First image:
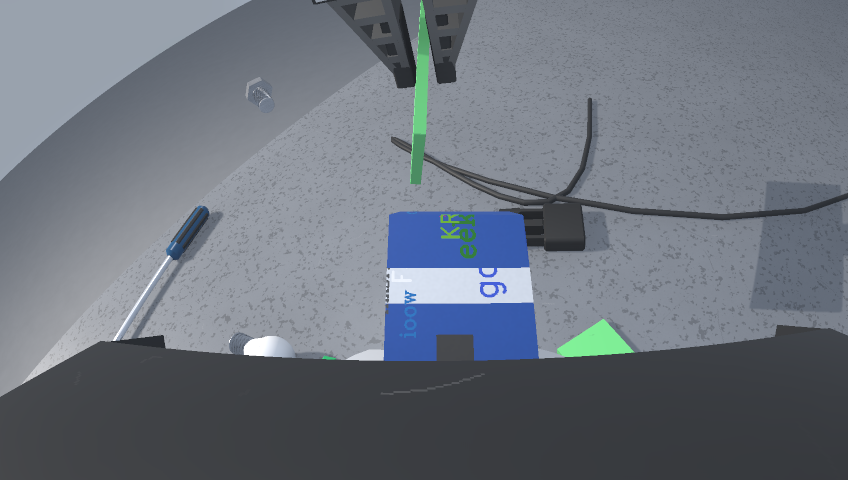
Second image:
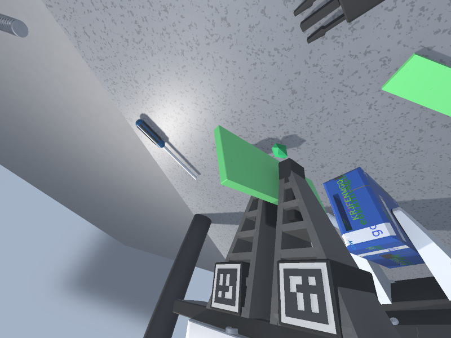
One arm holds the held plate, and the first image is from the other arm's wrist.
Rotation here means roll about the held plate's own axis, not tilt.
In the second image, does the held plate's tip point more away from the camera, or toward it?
Away
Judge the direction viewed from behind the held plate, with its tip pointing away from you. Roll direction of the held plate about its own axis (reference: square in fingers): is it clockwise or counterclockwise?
Counterclockwise
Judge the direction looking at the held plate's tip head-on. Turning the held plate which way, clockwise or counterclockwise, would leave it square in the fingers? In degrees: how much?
12° counterclockwise
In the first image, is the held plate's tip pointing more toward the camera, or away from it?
Toward
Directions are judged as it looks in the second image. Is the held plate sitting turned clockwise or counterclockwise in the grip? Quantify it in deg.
12° counterclockwise
